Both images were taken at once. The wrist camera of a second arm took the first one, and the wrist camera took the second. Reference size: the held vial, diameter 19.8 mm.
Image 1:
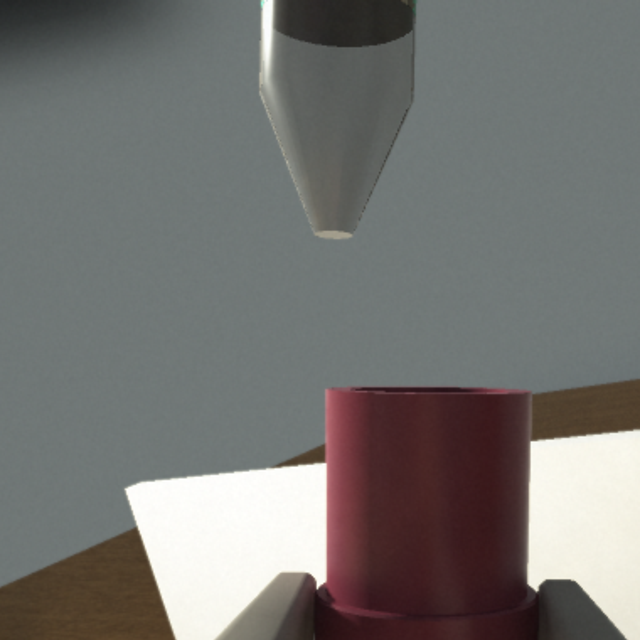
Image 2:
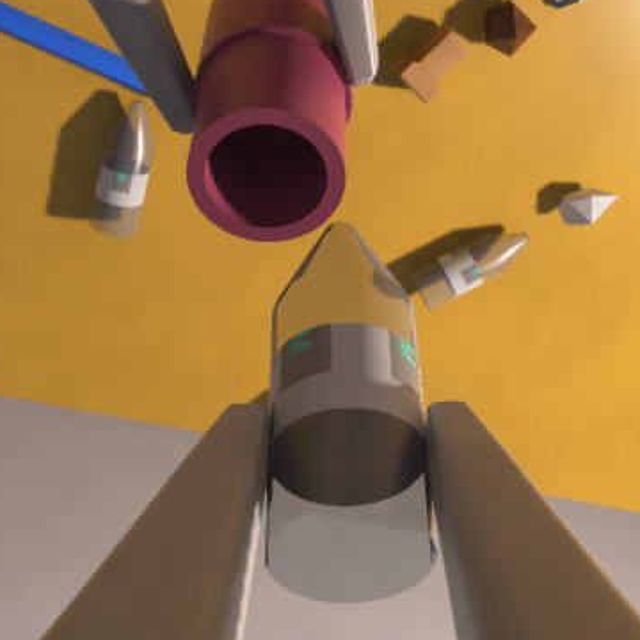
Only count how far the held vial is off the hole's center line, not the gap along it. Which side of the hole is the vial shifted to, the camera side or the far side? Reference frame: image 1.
The far side, 1.8 mm.

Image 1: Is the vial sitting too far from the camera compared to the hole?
Yes

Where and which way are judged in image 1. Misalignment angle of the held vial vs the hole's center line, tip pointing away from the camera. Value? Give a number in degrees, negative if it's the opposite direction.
-6

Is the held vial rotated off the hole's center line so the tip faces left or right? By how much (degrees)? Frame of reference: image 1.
Left, 1°

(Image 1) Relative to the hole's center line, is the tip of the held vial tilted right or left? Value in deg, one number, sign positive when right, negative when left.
-1

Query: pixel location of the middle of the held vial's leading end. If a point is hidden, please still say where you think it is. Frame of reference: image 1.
(333, 234)

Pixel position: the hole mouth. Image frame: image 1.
(429, 389)

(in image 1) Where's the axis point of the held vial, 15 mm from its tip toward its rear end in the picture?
(336, 118)

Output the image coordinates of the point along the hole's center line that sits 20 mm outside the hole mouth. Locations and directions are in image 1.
(431, 232)

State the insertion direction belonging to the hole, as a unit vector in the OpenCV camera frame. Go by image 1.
[-0.01, 1.00, 0.09]

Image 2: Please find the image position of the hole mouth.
(266, 177)

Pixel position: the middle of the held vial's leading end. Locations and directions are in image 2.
(340, 234)

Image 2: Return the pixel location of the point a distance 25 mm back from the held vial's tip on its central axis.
(344, 357)

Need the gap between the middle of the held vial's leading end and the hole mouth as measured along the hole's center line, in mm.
19.7 mm

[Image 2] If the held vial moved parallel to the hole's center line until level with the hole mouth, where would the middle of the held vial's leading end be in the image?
(340, 163)

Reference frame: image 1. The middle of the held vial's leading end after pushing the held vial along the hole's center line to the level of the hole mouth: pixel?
(332, 388)

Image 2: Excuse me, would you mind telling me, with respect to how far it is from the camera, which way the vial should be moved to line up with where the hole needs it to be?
Farther from the camera

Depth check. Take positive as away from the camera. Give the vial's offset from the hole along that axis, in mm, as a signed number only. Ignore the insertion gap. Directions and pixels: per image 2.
-3.5

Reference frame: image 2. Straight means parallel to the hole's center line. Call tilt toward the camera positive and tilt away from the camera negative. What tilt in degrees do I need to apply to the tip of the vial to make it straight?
-6°
